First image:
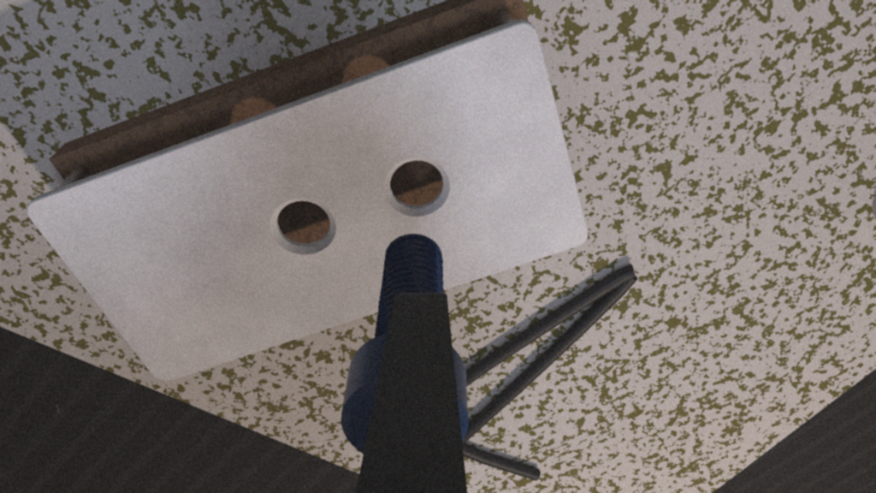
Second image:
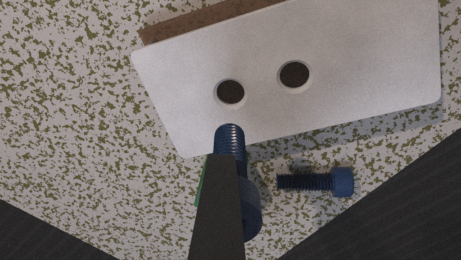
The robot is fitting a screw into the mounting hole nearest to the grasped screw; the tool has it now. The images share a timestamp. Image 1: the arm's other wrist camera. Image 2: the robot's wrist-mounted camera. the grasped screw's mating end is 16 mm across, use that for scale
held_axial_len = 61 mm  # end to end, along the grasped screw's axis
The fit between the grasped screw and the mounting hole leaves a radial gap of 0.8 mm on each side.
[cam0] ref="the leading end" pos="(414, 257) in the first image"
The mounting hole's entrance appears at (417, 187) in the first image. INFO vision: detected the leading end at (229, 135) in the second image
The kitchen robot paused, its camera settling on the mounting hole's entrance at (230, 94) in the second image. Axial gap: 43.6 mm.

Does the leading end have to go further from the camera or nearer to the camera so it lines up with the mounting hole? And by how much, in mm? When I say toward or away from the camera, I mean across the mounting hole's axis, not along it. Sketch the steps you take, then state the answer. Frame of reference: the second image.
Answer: The second image: leading end at (229, 135), mounting hole at (230, 94)
The first image: leading end at (414, 257), mounting hole at (417, 187)
Let g be the gap along the axis, d the offset away from the second image's camera, and s the offset to the right in the second image
s ≈ 3.7 mm
In the second image it looks 20.5 mm out along the axis: 0.46 g + 0.89 d - 0.02 s = 20.5
In the first image it looks 18.3 mm out along the axis: 0.45 g - 0.86 d - 0.23 s = 18.3
Solving: g = 43.6 mm, d = 0.6 mm
Answer: nearer, 0.6 mm
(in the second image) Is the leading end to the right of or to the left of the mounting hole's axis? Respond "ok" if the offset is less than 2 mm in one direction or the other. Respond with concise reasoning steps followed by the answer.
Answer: Leading end at (229, 135), mounting hole at (230, 94)
Gap along the axis ≈ 43.6 mm
Pushed straight in, it lands at (235, 96)
Its miss has a component of 6.0 px to the right
Scale that way ≈ 1.63 px/mm
Offset = 6.0 / 1.63 = 3.7 mm
Answer: right
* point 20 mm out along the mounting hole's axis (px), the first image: (421, 217)
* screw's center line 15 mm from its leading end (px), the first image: (412, 290)
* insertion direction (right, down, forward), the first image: [-0.09, -0.52, 0.85]
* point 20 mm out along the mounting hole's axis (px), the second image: (227, 110)
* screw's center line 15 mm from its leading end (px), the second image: (229, 152)
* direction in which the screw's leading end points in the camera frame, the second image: [0.00, -0.53, 0.85]
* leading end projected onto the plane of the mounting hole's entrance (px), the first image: (406, 184)
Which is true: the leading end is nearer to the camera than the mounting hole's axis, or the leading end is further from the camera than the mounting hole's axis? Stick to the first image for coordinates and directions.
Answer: nearer
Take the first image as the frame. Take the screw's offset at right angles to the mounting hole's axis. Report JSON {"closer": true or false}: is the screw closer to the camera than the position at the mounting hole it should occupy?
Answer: {"closer": true}
